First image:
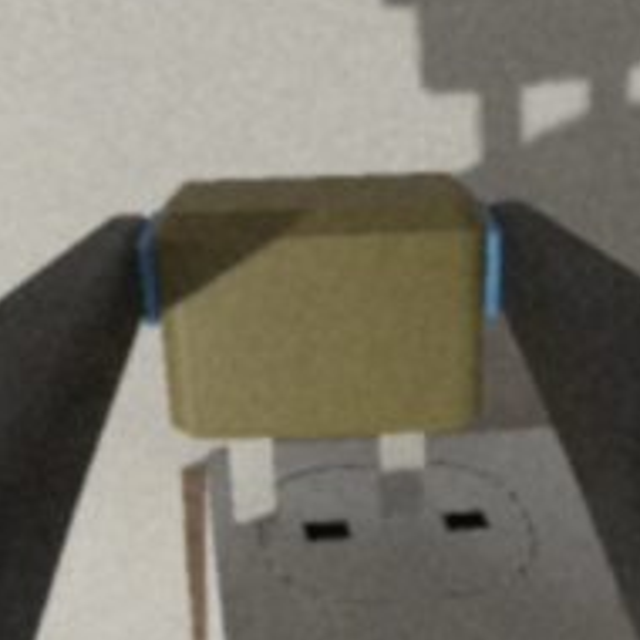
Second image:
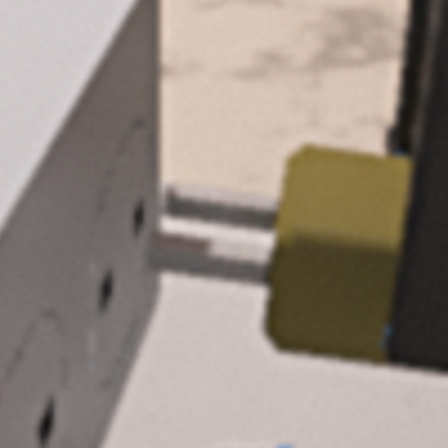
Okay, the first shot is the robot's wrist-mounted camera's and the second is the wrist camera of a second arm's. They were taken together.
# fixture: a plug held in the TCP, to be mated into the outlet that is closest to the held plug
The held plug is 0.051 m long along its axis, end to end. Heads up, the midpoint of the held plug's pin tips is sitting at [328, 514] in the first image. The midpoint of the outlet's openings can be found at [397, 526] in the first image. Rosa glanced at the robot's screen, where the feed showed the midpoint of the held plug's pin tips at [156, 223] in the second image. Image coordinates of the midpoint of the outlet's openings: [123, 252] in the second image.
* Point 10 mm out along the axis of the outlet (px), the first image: [402, 475]
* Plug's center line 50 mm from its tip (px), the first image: [318, 201]
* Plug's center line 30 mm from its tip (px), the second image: [348, 250]
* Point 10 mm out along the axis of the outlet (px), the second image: [189, 260]
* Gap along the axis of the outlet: 2.8 mm
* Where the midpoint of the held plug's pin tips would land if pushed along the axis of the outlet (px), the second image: [138, 221]
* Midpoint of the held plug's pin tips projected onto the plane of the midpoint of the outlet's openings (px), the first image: [327, 529]
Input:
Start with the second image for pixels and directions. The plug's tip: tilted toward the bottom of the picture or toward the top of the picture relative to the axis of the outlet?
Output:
Up
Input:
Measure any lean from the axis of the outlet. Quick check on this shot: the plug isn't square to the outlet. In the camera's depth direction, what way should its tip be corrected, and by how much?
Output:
Away from the camera, 5.7°
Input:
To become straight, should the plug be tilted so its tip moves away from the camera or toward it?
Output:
It should be tilted so its tip moves away from the camera.
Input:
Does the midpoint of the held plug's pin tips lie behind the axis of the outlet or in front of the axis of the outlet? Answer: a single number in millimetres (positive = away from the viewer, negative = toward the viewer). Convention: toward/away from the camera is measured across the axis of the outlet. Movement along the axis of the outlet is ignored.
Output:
9.6
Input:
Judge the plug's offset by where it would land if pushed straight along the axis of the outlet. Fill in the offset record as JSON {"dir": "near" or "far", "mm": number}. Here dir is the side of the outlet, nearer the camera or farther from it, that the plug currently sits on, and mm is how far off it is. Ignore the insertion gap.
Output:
{"dir": "far", "mm": 9.6}
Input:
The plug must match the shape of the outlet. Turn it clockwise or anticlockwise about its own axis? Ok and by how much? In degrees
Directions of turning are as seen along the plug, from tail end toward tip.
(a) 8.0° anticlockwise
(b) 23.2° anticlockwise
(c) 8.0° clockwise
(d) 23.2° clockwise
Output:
a
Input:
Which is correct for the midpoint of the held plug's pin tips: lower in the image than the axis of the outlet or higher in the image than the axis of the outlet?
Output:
Higher
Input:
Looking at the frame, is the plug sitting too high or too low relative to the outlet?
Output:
Too high
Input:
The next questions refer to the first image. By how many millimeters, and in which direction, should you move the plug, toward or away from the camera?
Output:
2.1 mm away from the camera
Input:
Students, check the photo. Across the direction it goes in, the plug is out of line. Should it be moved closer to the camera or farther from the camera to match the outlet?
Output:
Farther
